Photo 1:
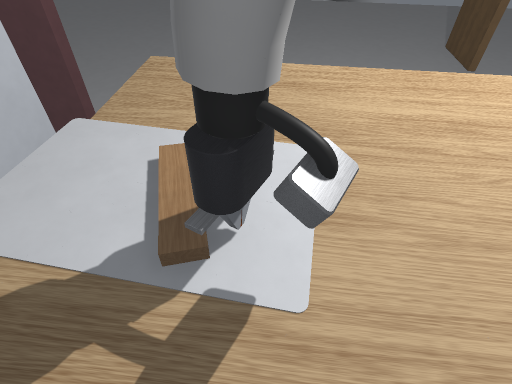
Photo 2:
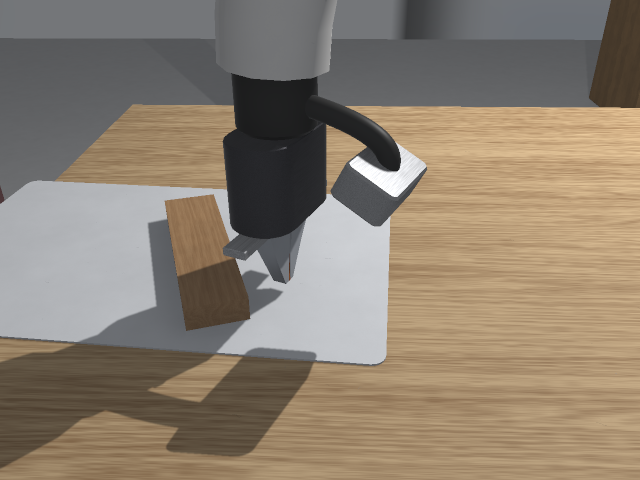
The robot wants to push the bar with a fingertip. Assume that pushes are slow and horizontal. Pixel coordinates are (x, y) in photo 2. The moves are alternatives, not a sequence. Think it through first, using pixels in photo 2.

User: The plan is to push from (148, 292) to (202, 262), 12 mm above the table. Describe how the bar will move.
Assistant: Center of mass: (201, 252)
Looking along the push, its line passes 15 mm right of the center of mass.
Pushing on the right turns it counterclockwise.
Answer: It slides, and turns counterclockwise by about 15° (seen from above).

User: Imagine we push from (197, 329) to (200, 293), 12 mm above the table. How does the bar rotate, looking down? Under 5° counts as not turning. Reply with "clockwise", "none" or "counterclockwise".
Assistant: Center of mass: (201, 252)
Looking along the push, its line passes 1 mm right of the center of mass.
That leaves almost no lever to turn it.
Answer: none

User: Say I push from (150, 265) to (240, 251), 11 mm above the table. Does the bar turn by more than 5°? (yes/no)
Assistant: Center of mass: (201, 252)
Looking along the push, its line passes 12 mm right of the center of mass.
Pushing on the right turns it counterclockwise.
Answer: yes

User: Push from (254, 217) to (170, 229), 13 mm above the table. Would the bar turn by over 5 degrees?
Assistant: Center of mass: (201, 252)
Looking along the push, its line passes 39 mm right of the center of mass.
Pushing on the right turns it counterclockwise.
Answer: Yes.

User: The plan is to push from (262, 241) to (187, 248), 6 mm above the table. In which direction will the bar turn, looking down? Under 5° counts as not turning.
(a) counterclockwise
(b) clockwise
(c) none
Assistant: Center of mass: (201, 252)
Looking along the push, its line passes 15 mm right of the center of mass.
Pushing on the right turns it counterclockwise.
Answer: a

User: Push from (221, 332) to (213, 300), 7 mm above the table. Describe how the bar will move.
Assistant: Center of mass: (201, 252)
The line of the push goes through the center of mass.
That leaves almost no lever to turn it.
Answer: It slides along with almost no turn.
